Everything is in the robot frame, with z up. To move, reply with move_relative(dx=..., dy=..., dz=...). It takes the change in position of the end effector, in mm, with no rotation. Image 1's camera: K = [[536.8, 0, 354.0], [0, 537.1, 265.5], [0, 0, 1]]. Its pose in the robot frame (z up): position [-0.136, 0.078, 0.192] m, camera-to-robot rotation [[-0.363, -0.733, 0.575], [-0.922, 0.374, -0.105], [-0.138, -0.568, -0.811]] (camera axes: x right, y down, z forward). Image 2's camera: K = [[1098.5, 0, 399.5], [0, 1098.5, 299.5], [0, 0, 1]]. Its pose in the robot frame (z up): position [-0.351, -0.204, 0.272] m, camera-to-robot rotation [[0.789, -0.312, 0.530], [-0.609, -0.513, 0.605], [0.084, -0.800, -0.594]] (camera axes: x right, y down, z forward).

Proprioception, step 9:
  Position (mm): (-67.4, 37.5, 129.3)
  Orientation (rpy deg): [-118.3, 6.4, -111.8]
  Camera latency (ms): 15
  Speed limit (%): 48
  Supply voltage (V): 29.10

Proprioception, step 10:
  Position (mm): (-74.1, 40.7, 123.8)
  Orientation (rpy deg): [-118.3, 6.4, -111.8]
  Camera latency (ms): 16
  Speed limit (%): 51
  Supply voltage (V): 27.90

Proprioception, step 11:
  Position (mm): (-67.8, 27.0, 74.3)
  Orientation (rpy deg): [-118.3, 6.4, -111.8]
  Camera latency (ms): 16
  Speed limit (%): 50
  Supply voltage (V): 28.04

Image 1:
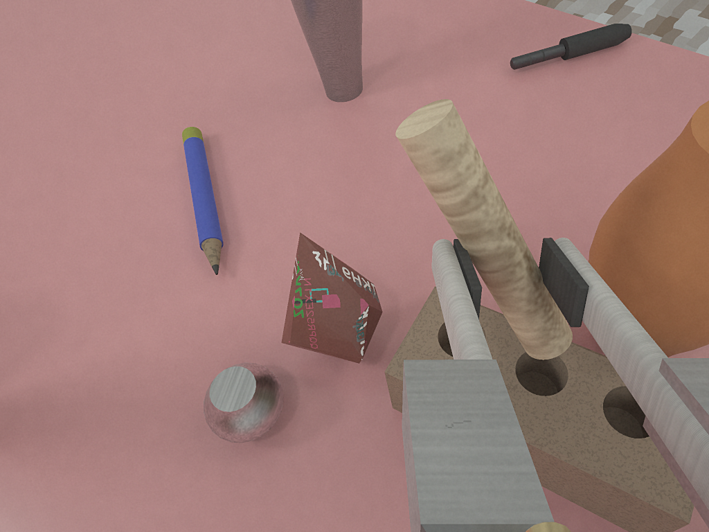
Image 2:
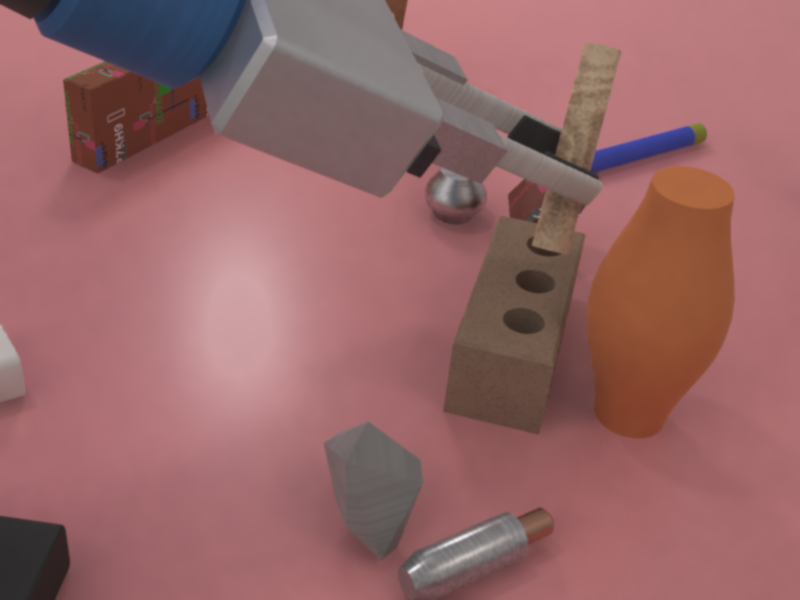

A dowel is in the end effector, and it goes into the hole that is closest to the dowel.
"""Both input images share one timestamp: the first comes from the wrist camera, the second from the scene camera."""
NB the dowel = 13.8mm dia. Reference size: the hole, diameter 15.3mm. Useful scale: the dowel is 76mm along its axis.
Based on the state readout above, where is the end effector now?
(-67.8, 27.0, 74.3)
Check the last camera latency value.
16 ms
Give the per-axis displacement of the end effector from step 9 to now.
(-0.4, -10.5, -55.0)
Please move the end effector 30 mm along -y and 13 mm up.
move_relative(dx=0.0, dy=-30.0, dz=13.0)
